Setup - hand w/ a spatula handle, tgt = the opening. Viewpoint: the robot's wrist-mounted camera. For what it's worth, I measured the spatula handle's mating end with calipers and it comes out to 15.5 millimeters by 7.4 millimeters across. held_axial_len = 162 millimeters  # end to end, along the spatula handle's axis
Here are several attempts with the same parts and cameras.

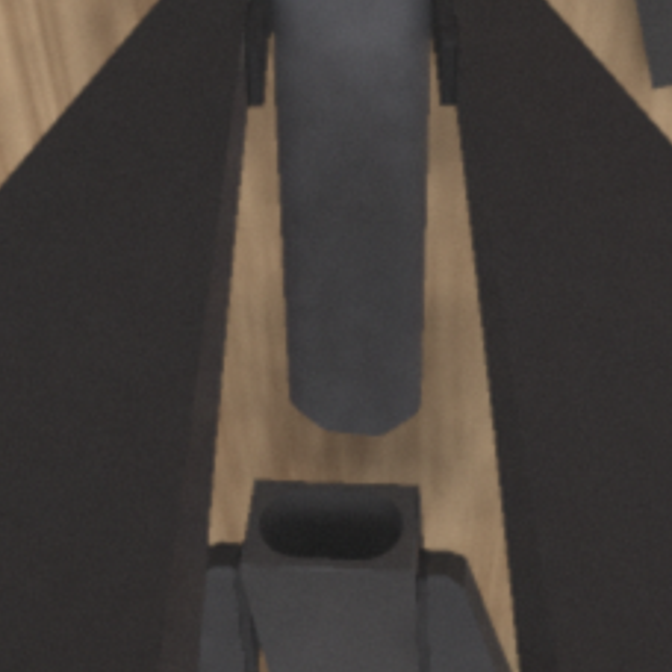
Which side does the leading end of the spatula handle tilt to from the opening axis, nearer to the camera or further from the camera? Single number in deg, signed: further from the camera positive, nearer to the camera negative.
-6

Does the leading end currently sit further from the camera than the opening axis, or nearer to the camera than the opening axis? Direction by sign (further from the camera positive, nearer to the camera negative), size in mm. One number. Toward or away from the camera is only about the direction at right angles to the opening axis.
-3

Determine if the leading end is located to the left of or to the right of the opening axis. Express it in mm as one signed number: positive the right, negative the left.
5

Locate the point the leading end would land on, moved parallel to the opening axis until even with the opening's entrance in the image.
[369, 538]

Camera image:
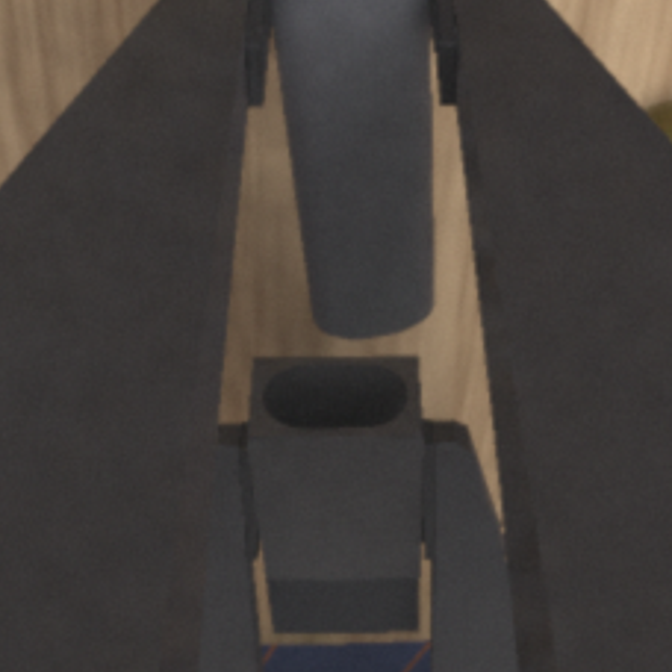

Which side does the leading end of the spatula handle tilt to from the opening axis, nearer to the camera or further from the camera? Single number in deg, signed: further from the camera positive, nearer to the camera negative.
11

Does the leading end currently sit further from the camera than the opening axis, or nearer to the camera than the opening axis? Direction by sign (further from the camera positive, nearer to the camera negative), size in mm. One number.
1

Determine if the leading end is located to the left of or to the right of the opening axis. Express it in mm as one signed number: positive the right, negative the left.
5

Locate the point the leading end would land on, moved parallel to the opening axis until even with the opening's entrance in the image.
[375, 387]

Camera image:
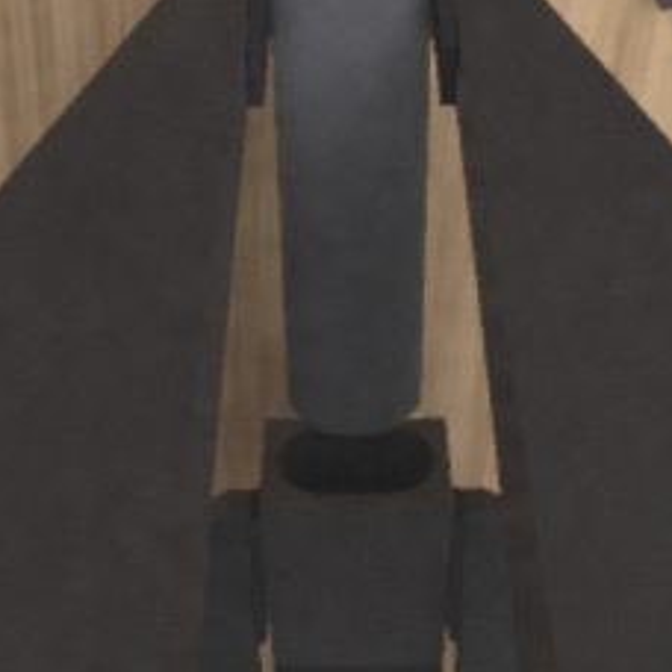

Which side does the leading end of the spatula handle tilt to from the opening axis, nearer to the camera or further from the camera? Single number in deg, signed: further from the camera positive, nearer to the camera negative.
0

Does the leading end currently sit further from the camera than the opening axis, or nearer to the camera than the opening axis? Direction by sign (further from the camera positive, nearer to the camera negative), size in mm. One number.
0

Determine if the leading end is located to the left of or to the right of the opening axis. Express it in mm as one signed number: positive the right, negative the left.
0

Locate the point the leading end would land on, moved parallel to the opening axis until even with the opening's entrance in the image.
[355, 459]

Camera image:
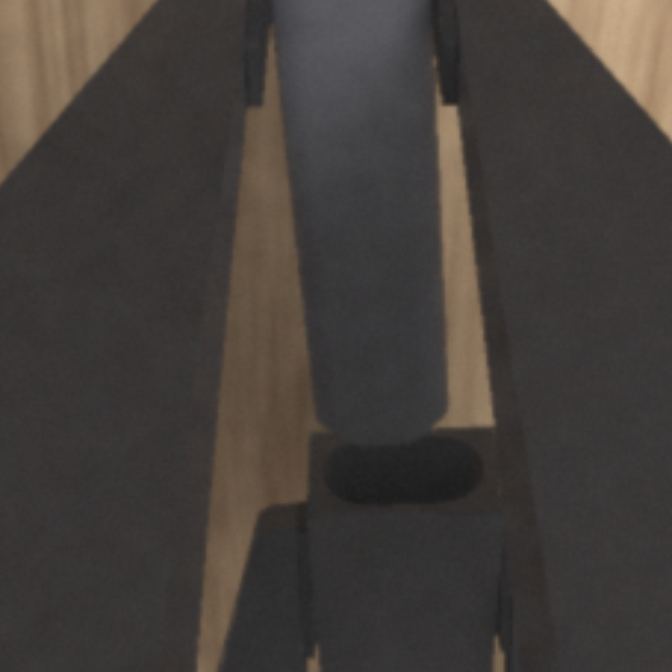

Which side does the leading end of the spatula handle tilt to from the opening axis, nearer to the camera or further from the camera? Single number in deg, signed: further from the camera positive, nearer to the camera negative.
-1

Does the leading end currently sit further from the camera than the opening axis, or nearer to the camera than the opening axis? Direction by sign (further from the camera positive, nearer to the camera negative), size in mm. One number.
0

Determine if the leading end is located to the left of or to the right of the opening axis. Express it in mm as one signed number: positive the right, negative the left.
-2

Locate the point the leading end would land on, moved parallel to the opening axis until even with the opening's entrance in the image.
[384, 471]

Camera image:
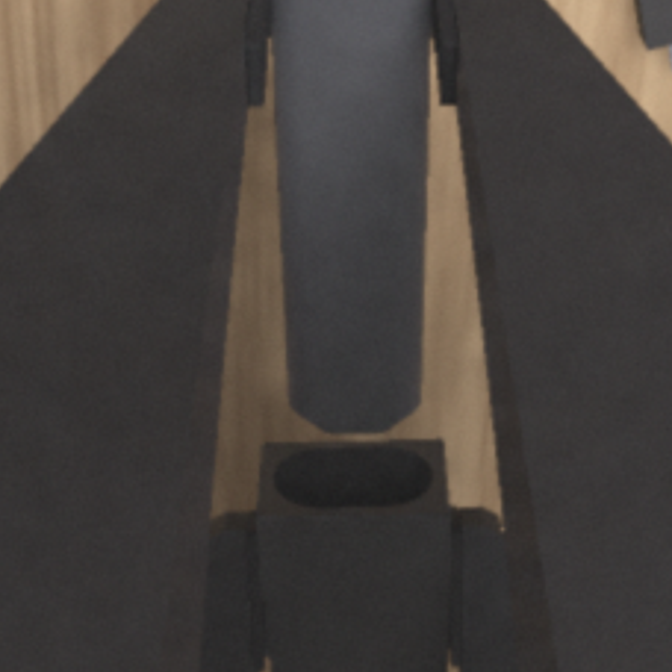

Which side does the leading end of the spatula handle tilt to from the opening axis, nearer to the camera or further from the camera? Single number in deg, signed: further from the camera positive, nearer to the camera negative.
7

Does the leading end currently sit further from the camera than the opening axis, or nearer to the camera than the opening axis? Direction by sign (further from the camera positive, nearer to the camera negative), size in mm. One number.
0

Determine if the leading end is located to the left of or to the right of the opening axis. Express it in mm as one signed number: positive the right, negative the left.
0

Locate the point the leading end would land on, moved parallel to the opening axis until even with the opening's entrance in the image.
[356, 475]

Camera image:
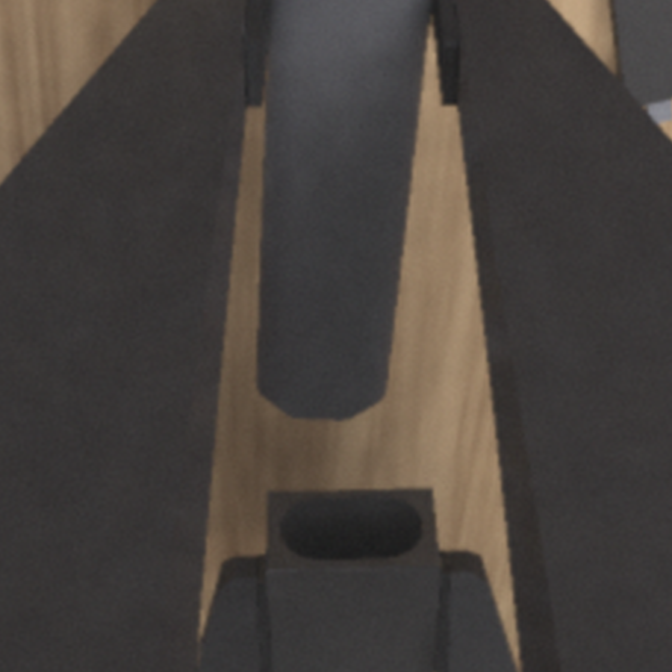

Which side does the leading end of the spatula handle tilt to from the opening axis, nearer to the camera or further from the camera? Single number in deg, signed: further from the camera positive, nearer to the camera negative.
3

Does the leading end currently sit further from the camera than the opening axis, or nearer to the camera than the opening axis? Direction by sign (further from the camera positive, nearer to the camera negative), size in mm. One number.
-4

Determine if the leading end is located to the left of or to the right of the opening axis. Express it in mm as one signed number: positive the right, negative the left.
-4

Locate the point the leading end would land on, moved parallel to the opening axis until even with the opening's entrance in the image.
[324, 548]

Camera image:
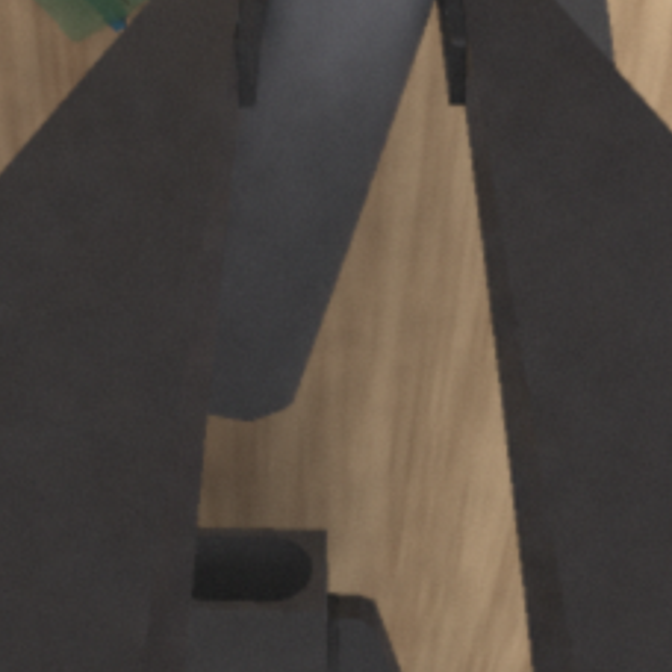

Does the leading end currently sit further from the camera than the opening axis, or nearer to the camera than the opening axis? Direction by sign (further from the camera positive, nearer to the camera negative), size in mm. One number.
2

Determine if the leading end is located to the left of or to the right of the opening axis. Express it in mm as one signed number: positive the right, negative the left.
0

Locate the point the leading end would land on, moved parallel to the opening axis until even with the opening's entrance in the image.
[239, 557]

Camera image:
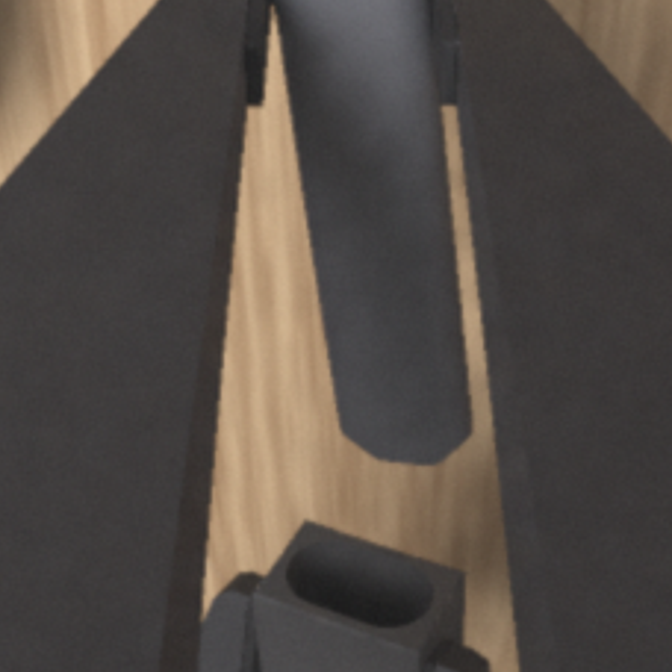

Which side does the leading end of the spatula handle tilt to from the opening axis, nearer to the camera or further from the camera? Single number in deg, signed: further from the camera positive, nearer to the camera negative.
-5

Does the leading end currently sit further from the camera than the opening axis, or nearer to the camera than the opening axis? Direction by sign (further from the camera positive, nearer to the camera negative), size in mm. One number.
0

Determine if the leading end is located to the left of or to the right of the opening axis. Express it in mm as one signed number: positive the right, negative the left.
6

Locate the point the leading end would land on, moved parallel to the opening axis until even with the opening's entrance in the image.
[410, 583]
